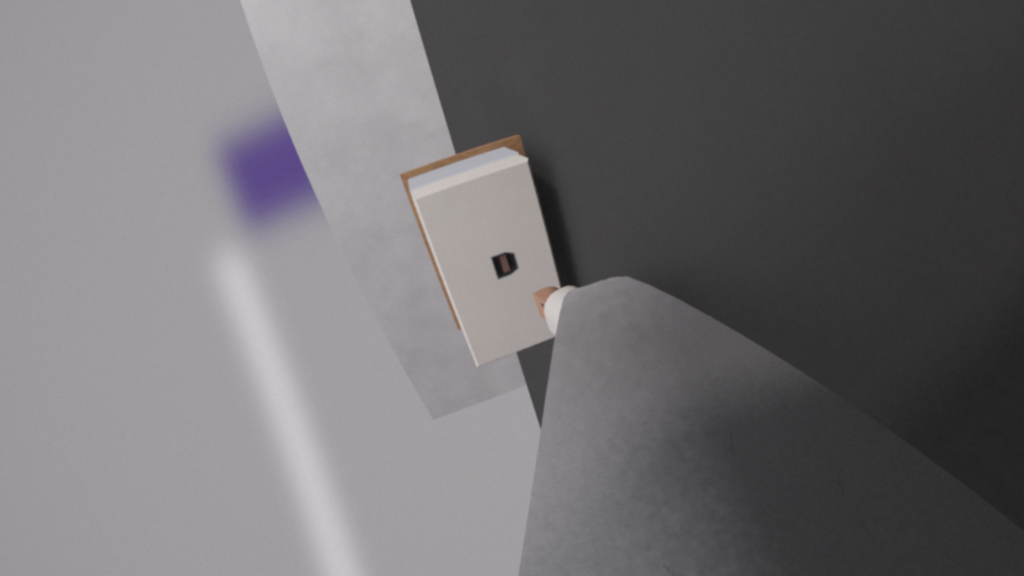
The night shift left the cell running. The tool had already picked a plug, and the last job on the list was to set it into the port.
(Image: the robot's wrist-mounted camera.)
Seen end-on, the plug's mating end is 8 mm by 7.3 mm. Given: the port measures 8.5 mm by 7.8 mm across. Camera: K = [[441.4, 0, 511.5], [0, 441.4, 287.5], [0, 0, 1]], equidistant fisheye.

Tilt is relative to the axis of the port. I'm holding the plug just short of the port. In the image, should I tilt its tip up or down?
Up
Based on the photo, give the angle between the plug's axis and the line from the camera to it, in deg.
31°
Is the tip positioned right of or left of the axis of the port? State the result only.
right
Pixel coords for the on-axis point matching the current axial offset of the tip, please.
x=528, y=298
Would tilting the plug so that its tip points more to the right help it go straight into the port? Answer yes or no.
yes
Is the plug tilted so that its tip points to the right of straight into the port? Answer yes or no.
no
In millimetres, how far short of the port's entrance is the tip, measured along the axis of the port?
29 mm
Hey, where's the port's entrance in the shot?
x=505, y=264
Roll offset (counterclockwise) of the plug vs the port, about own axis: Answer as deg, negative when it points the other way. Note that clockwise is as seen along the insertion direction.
2
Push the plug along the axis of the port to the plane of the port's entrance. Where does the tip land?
x=520, y=265
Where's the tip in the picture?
x=546, y=299
